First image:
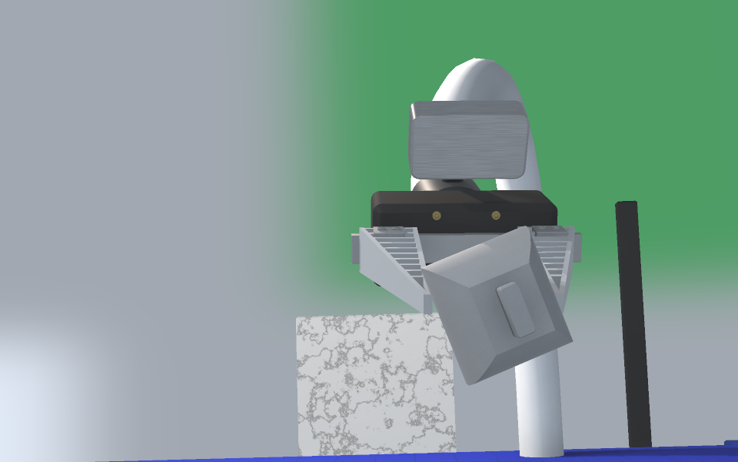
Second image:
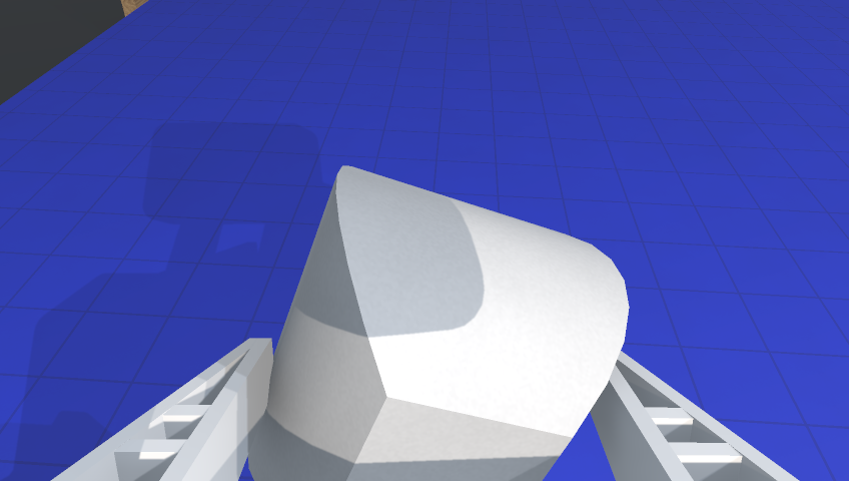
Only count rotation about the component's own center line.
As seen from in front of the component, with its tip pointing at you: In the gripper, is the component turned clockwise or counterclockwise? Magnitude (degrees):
22° counterclockwise
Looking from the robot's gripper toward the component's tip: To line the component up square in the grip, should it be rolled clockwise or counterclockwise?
counterclockwise
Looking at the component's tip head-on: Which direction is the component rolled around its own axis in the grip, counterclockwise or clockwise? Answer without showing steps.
counterclockwise
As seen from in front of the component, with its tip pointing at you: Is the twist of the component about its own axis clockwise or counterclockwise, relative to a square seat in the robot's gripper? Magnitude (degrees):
22° counterclockwise
